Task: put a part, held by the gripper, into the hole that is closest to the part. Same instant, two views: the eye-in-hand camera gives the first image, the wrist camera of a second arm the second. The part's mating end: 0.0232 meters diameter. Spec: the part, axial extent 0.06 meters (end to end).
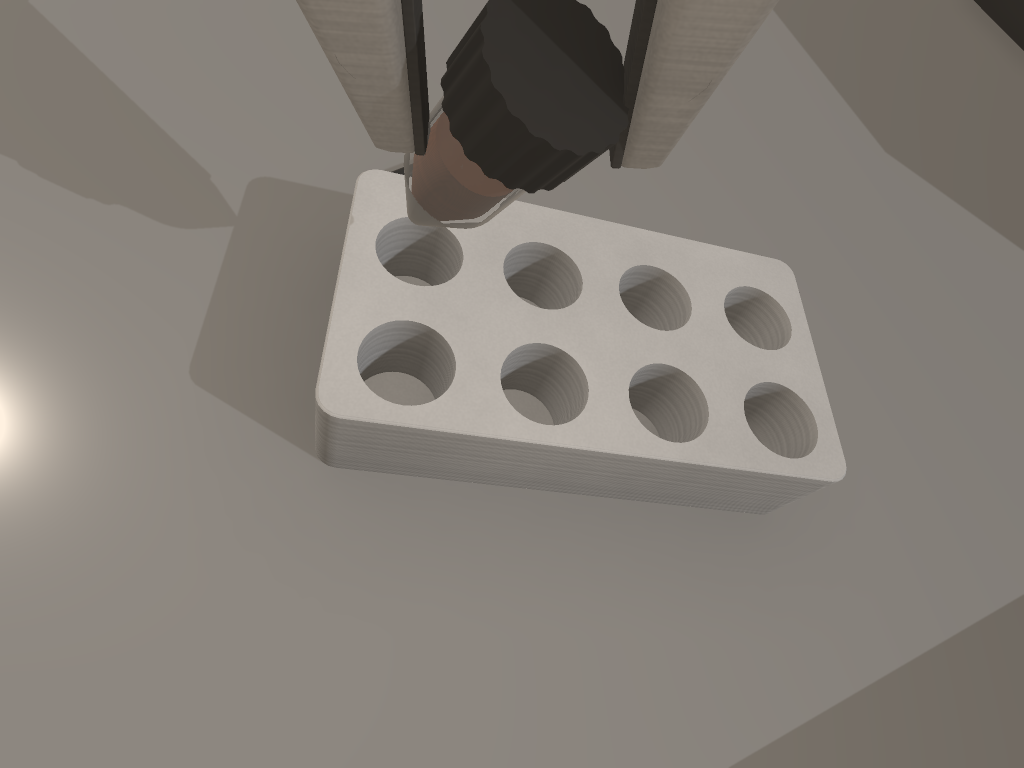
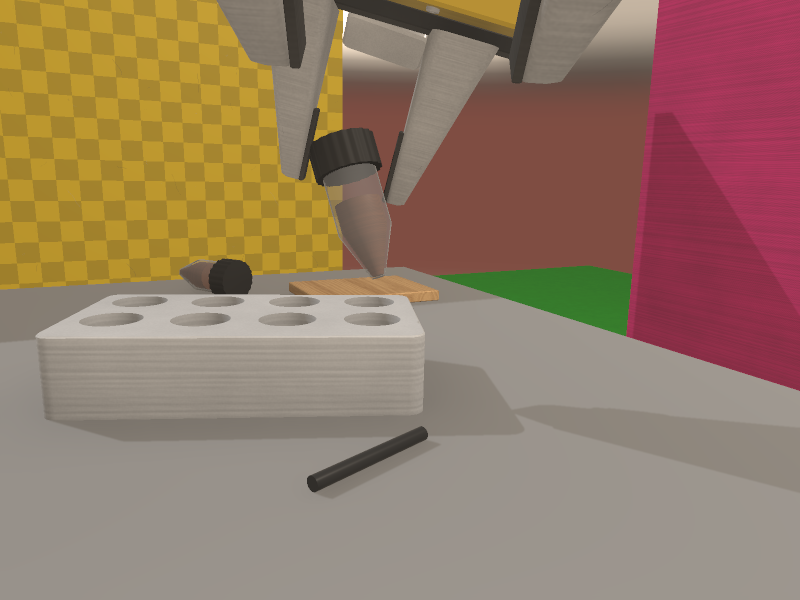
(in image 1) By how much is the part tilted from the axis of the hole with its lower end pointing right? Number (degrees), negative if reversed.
-17

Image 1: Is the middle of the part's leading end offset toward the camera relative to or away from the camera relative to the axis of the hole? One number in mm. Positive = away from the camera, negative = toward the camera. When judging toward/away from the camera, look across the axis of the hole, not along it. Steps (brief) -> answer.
Image 1: lower end at (418, 214), hole at (420, 250)
Image 2: lower end at (378, 277), hole at (372, 319)
Let g be the gap along the axis, d the offset away from image 1's camera, and s the offset to the right in image 1
s ≈ -2.4 mm
In image 1 it looks 8.3 mm out along the axis: 0.66 g + 0.75 d + 0.01 s = 8.3
In image 2 it looks 17.5 mm out along the axis: 0.97 g - 0.23 d + 0.01 s = 17.5
Solving: g = 17.1 mm, d = -4.0 mm
Final answer: -4.0

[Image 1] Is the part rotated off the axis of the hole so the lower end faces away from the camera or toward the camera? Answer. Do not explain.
Away

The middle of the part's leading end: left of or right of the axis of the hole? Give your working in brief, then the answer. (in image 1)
Lower end at (418, 214), hole at (420, 250)
Gap along the axis ≈ 17.1 mm
Pushed straight in, it lands at (409, 259)
Its miss has a component of 9.1 px left
Scale that way ≈ 3.81 px/mm
Offset = 9.1 / 3.81 = 2.4 mm
Final answer: Left
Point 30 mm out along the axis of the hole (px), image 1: (439, 164)
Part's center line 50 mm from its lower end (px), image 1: (527, 102)
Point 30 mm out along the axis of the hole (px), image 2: (373, 247)
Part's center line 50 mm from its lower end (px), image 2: (346, 164)
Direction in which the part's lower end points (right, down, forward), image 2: [0.27, 0.96, -0.06]
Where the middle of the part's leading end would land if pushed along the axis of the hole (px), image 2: (378, 316)

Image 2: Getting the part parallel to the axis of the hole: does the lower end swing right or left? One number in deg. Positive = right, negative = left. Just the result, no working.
-16

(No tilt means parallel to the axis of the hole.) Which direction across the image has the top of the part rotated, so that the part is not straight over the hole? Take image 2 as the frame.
Left
